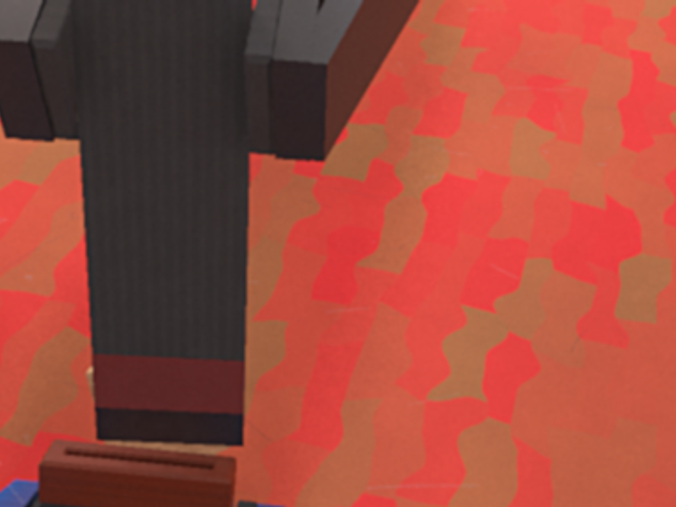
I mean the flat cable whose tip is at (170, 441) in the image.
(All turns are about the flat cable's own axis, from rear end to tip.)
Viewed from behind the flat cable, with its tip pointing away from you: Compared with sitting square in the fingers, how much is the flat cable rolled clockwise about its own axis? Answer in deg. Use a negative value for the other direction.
-5
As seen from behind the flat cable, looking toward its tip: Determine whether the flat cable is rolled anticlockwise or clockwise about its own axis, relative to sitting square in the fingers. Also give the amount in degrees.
Anticlockwise, 5 deg
